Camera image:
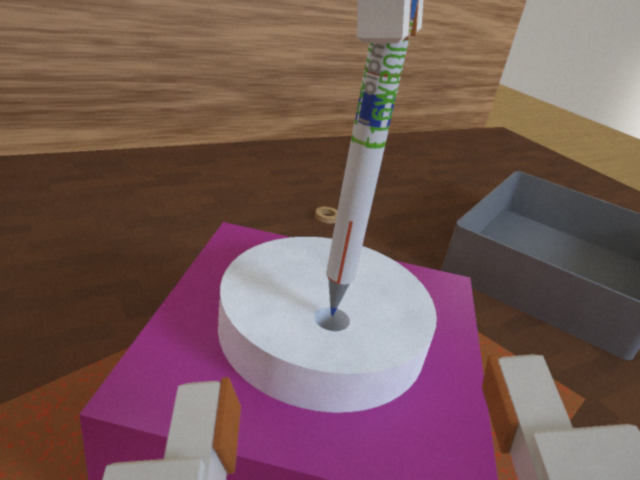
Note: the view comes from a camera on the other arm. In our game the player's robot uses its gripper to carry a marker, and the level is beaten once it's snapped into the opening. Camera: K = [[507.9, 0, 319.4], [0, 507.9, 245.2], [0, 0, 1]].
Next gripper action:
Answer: It's lined up and straight, so push it straight in.
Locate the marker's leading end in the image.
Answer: (332, 314)
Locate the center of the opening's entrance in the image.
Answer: (332, 318)
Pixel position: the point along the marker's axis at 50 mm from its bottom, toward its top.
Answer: (351, 221)
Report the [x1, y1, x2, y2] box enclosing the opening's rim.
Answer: [313, 307, 350, 331]
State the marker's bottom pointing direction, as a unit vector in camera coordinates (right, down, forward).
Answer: [-0.15, 0.84, 0.52]
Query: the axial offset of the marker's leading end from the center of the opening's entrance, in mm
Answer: 1.6 mm
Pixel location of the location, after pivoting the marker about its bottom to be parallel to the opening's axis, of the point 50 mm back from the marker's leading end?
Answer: (351, 220)
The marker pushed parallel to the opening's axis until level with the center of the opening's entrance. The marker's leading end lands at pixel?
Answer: (331, 317)
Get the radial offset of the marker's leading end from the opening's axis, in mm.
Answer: 0.9 mm
